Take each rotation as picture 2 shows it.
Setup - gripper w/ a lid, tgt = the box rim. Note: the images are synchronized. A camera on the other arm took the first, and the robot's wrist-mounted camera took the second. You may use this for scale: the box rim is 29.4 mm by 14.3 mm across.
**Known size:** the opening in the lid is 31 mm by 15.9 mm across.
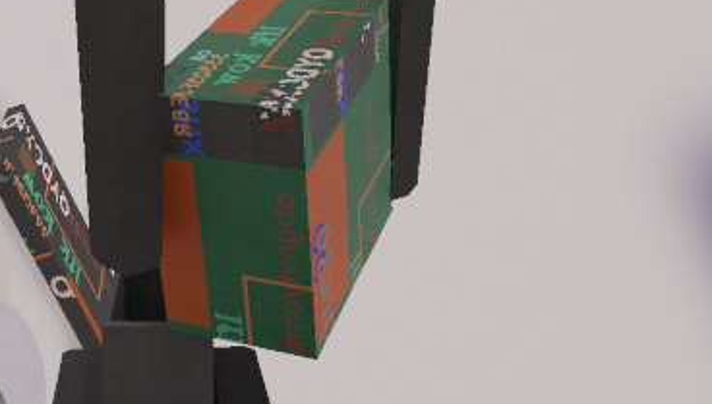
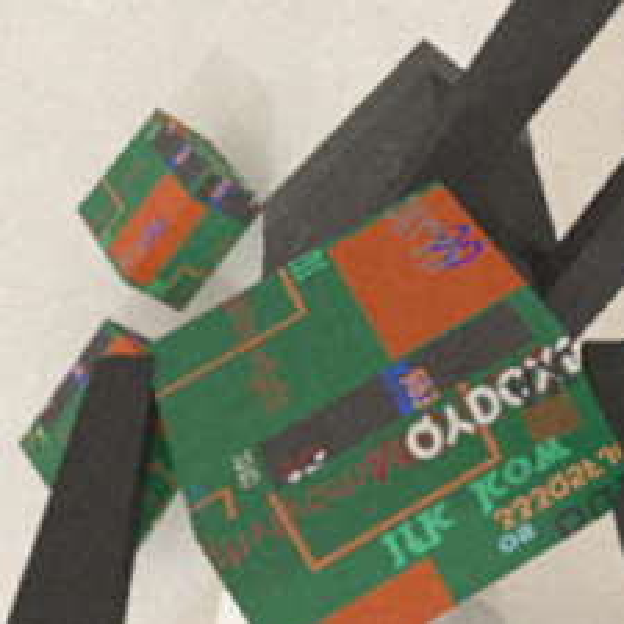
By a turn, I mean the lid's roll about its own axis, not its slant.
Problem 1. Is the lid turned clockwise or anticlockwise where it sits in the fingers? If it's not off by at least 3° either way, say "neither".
Anticlockwise
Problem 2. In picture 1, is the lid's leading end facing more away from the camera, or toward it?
Away
